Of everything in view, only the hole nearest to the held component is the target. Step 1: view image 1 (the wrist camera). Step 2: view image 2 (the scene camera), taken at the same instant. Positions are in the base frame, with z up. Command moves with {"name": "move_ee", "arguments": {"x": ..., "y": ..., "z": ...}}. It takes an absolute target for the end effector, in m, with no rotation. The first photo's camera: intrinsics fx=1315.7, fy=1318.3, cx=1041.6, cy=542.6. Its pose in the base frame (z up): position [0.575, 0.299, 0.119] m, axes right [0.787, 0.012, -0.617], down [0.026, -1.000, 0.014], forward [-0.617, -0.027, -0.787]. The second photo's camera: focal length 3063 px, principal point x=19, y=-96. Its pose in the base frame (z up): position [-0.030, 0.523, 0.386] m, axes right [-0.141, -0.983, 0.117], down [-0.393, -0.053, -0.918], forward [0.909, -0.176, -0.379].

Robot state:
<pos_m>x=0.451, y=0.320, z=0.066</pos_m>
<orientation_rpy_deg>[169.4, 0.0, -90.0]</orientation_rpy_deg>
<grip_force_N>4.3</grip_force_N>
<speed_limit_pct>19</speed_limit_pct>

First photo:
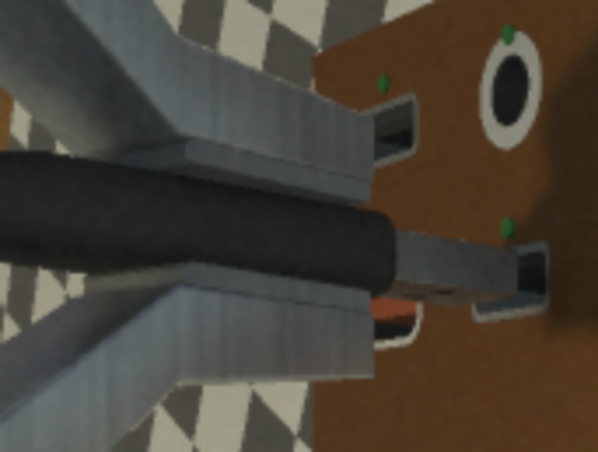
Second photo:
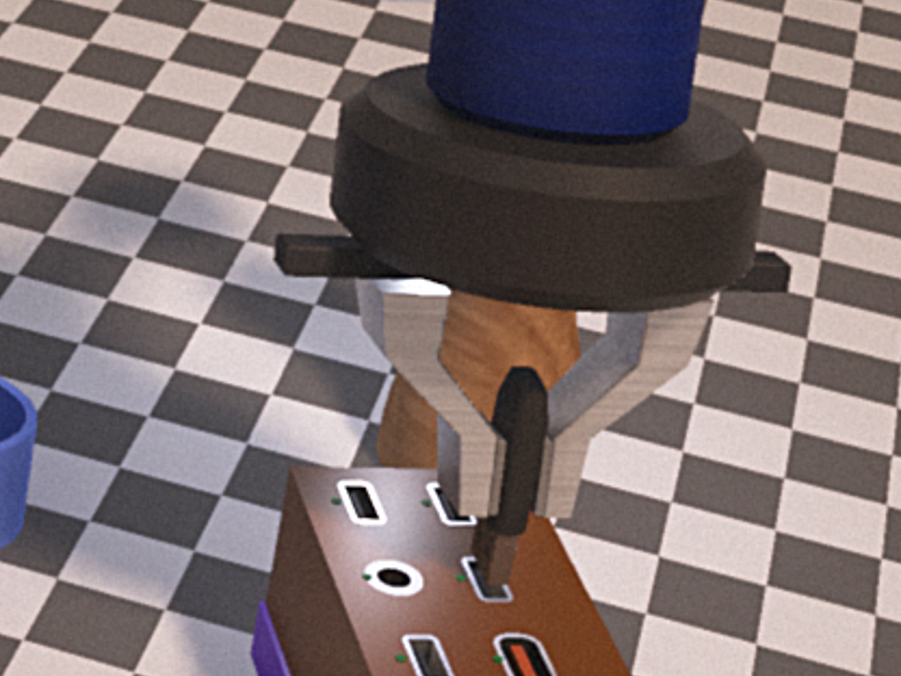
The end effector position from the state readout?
x=0.451, y=0.320, z=0.066
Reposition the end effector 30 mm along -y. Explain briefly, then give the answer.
Now at x=0.451, y=0.320, z=0.066
Move by x=0.000, y=-0.030, z=0.000
x: 0.451 + 0.000 = 0.451
y: 0.320 - 0.030 = 0.290
z: 0.066 + 0.000 = 0.066
So: {"name": "move_ee", "arguments": {"x": 0.451, "y": 0.290, "z": 0.066}}
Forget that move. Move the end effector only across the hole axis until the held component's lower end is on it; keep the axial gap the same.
{"name": "move_ee", "arguments": {"x": 0.451, "y": 0.320, "z": 0.066}}
